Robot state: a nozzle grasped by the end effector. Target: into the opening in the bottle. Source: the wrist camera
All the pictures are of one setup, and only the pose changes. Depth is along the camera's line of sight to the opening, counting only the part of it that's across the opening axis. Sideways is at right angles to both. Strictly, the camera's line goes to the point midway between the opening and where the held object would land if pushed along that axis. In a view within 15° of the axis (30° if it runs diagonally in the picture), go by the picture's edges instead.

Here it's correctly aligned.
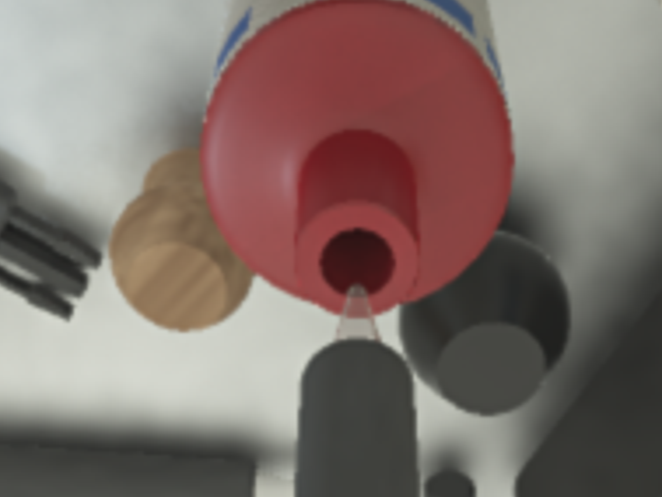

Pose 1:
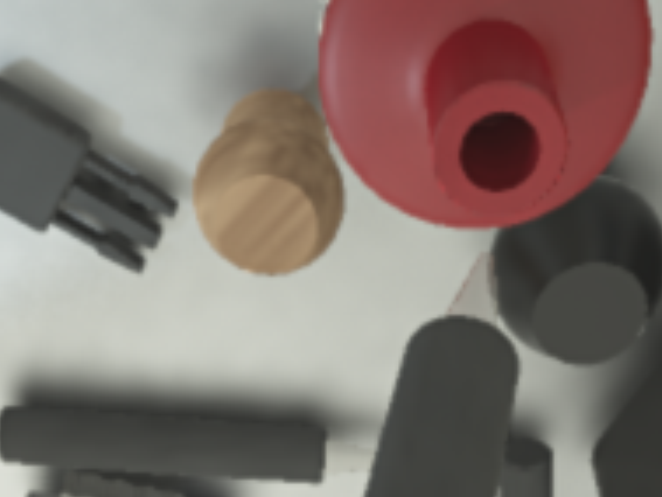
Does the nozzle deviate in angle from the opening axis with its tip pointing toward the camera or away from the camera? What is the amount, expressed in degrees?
3.4° toward

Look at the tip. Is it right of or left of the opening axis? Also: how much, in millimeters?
4 mm left

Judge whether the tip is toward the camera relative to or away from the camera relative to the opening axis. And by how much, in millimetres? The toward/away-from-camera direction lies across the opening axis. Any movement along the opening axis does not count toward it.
9 mm away
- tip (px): (486, 257)
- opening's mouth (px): (499, 152)
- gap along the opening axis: 8 mm

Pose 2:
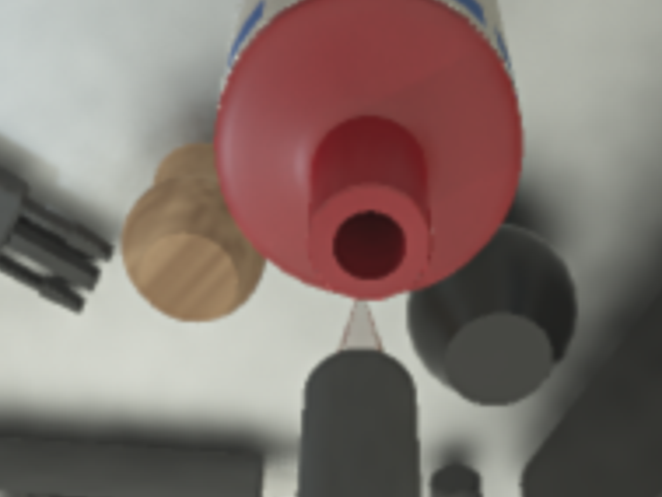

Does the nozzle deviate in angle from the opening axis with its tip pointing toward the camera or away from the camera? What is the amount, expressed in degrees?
1.2° away

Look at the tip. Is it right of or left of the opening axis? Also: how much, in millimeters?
1 mm left

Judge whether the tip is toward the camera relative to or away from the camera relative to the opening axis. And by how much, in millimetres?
2 mm away
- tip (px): (360, 304)
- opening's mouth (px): (369, 246)
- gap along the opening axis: 11 mm

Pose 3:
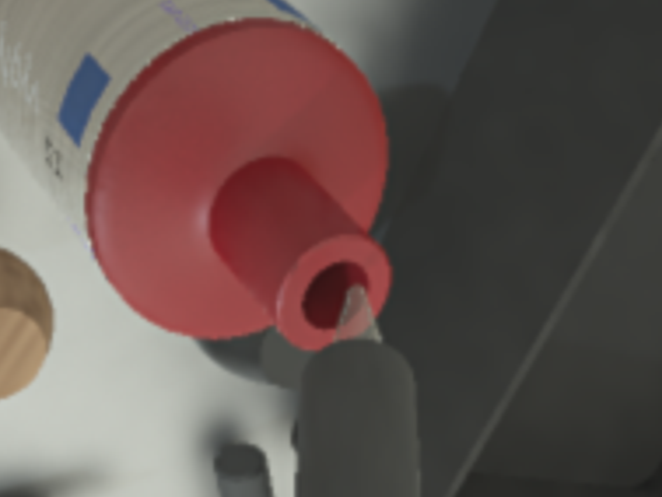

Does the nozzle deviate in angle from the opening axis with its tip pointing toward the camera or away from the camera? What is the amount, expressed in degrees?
21.3° away

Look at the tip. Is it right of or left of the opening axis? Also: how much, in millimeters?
2 mm right

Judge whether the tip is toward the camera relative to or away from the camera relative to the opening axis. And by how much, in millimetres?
1 mm toward
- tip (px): (357, 290)
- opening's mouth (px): (335, 296)
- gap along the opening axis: 3 mm

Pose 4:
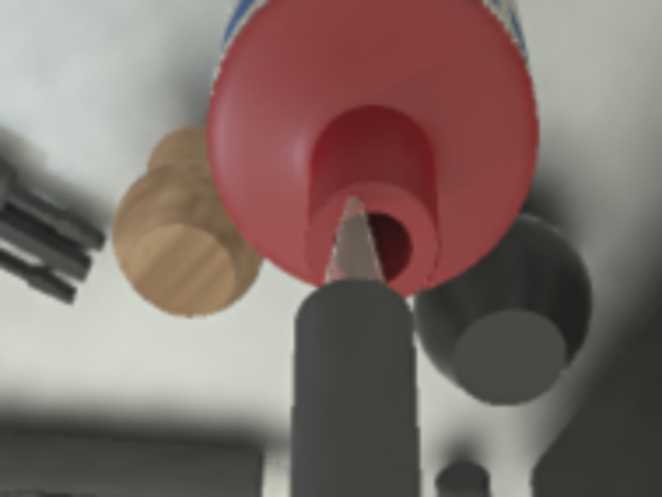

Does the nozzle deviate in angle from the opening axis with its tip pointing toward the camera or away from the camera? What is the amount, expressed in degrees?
9.4° toward

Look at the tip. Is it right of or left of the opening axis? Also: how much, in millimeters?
2 mm left

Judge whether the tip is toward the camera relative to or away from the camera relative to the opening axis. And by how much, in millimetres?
6 mm toward
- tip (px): (353, 202)
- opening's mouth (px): (372, 249)
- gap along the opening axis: 0 mm

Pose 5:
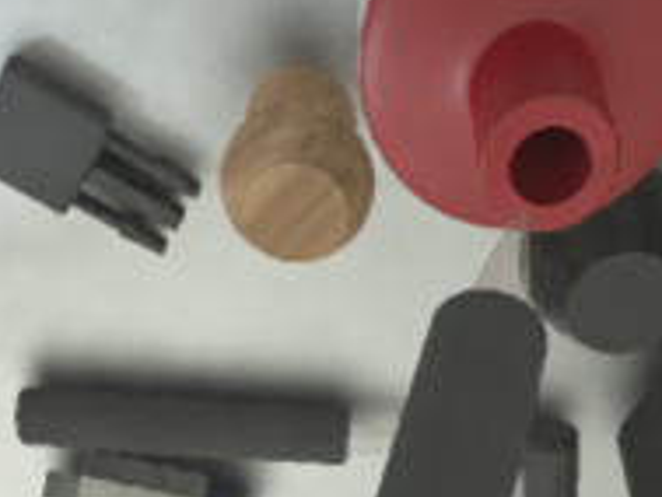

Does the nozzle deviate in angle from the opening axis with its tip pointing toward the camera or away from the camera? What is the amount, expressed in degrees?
4.1° toward

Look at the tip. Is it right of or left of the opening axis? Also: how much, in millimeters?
4 mm left

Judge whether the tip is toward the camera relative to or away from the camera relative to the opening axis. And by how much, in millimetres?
3 mm away
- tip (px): (521, 217)
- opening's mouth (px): (550, 167)
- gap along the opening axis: 4 mm

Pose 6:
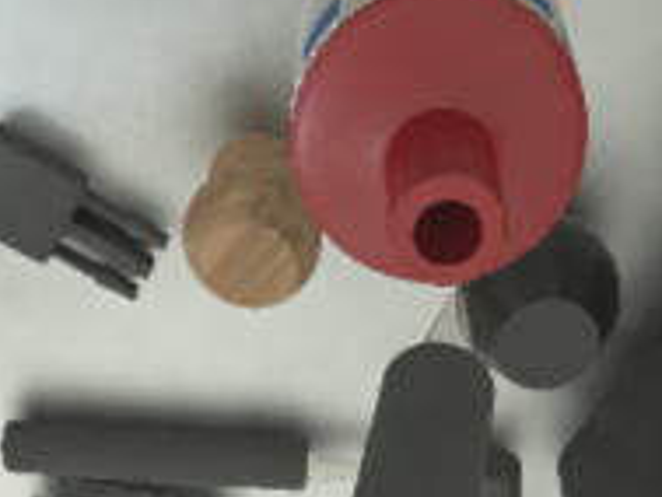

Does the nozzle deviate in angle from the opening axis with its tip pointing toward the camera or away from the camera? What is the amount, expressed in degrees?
1.6° away

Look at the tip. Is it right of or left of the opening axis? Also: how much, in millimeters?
0 mm

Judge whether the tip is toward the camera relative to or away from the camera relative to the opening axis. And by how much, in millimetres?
2 mm toward
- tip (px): (457, 296)
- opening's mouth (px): (447, 233)
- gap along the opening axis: 20 mm

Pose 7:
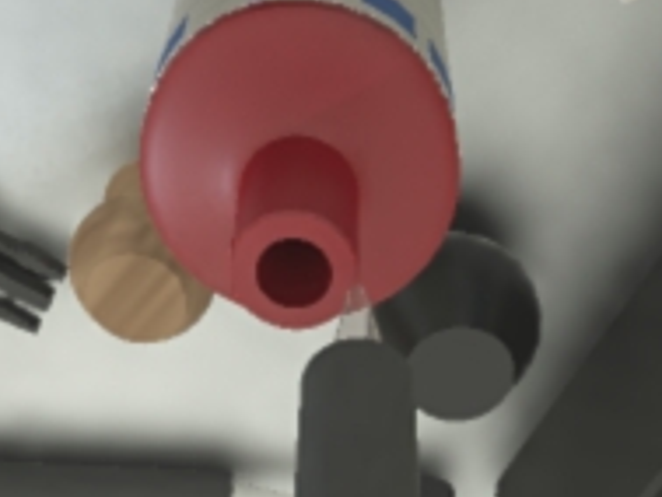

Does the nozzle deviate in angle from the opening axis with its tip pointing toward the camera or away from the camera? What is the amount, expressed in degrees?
0.0°

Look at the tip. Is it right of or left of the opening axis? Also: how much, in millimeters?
8 mm right

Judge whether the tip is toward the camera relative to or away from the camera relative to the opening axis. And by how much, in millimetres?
1 mm away
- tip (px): (357, 290)
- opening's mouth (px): (293, 274)
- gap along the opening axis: 2 mm
